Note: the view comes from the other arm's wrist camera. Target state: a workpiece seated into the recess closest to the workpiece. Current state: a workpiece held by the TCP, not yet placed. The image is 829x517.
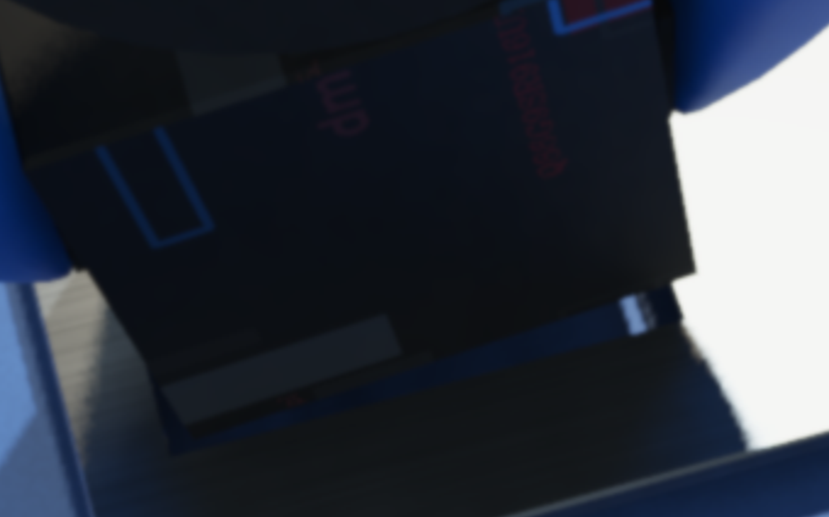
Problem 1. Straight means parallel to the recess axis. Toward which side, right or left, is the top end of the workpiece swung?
left
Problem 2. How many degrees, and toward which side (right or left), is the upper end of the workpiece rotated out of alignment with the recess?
7° to the left
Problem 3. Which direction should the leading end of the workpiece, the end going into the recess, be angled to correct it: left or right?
left
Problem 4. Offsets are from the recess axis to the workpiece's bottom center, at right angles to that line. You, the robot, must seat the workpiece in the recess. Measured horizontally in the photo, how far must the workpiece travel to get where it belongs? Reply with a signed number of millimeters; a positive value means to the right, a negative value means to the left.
-2 mm
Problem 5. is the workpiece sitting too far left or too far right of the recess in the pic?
too far right
